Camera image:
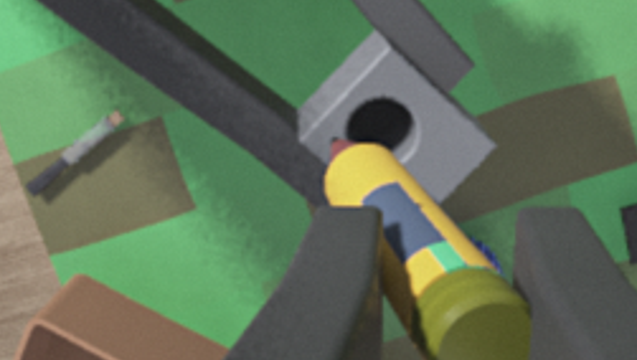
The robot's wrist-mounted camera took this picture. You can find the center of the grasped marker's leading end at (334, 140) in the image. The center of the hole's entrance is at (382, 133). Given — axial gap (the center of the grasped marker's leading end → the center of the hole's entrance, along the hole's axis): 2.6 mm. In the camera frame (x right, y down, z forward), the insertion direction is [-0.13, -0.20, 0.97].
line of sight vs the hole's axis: 18°
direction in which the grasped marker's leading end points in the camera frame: [-0.28, -0.19, 0.94]
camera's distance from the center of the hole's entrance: 19.8 cm
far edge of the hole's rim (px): (390, 165)
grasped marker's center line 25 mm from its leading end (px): (360, 176)

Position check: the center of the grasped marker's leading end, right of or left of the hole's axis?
left
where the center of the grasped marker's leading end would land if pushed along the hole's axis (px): (333, 136)
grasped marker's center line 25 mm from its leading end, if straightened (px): (341, 178)

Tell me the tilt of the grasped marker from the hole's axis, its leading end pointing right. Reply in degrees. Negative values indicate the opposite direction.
-8

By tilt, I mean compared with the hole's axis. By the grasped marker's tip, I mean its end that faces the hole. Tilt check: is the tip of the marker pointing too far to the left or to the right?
left
